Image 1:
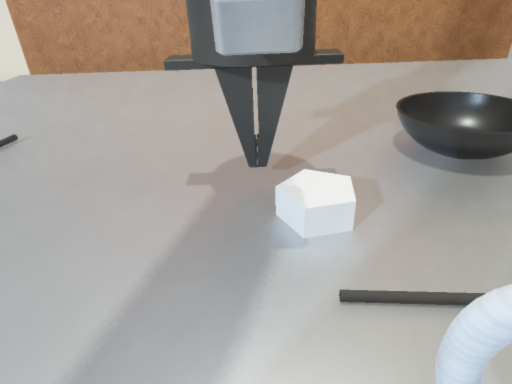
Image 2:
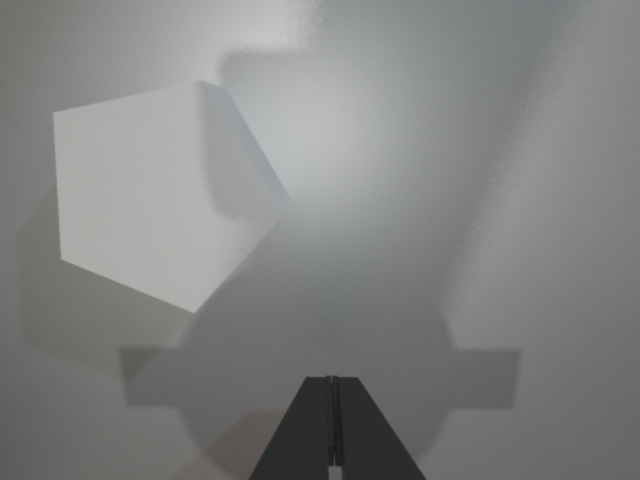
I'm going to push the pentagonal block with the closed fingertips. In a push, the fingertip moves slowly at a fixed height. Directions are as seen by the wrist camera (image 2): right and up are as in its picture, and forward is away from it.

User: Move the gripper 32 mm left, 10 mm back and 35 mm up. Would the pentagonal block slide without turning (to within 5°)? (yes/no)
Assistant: no
